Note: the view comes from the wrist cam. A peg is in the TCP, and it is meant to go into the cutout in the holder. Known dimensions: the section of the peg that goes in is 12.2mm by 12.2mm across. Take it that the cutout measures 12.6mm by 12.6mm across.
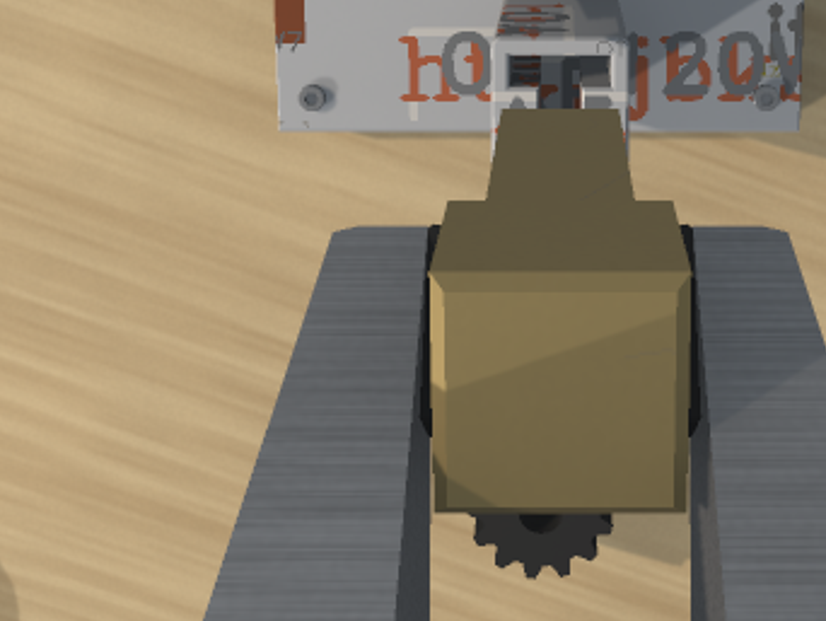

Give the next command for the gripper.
It's lined up and straight, so slide it straight in.
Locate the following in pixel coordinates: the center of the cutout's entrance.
(560, 105)
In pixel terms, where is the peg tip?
(560, 164)
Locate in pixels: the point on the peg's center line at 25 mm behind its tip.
(560, 244)
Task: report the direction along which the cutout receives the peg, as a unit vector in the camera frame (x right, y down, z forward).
[0.00, -0.19, 0.98]
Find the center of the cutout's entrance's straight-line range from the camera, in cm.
17.4 cm
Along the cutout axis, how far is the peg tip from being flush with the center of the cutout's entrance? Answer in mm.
Unclear from nearly end-on: roughly 16 to 34 mm. A look from the side would help.
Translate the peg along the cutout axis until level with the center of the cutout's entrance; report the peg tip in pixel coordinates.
(560, 104)
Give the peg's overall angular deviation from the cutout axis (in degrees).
0
